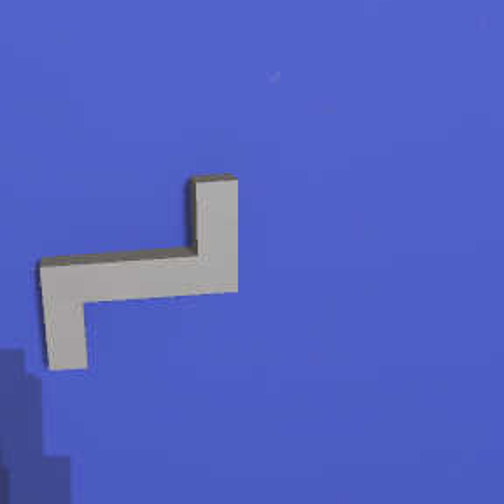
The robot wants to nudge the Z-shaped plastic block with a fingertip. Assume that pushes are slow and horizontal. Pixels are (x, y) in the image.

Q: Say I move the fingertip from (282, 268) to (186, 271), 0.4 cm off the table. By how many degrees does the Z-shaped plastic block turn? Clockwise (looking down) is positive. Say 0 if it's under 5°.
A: 0
